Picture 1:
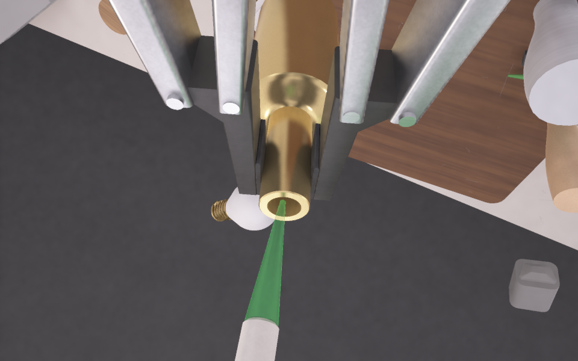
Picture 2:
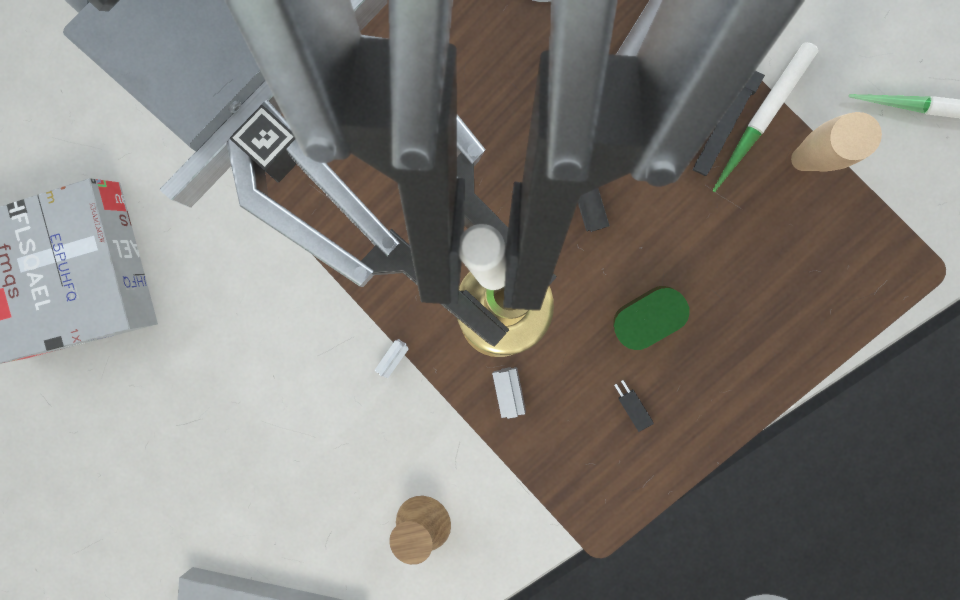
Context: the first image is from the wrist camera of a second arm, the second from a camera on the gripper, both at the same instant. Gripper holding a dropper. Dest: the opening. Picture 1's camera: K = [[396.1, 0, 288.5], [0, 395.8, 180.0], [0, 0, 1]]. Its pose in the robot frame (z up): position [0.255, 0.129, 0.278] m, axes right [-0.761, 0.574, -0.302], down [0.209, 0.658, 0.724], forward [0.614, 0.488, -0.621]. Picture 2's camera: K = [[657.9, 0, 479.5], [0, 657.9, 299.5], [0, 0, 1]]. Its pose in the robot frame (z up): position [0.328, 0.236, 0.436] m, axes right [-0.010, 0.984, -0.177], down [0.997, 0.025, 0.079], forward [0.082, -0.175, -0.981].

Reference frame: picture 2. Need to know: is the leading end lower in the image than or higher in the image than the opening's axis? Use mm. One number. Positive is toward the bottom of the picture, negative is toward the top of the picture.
-3

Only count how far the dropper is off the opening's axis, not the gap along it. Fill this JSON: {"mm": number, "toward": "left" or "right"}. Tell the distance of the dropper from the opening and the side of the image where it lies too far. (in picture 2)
{"mm": 4, "toward": "left"}

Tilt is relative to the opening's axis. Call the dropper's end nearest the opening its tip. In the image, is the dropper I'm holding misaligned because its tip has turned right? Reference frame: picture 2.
Yes

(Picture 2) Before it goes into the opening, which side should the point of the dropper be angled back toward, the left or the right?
It should be angled back toward the left.

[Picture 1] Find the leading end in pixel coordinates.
(282, 201)

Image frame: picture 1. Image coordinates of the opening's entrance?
(284, 207)

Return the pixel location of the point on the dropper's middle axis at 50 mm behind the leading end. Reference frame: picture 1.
(256, 349)

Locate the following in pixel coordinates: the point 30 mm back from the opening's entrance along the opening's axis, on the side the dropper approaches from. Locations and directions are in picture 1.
(278, 286)

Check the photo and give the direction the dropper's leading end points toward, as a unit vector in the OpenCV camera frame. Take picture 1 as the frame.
[0.13, -0.75, 0.64]

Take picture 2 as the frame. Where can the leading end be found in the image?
(498, 285)

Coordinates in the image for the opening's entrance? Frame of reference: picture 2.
(510, 293)

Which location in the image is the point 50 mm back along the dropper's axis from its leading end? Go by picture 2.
(492, 270)

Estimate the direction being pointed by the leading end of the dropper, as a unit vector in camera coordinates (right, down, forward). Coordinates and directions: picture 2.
[0.07, 0.06, 1.00]

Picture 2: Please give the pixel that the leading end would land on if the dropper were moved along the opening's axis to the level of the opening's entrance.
(498, 285)

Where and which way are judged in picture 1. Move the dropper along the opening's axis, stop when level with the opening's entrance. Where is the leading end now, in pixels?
(283, 198)
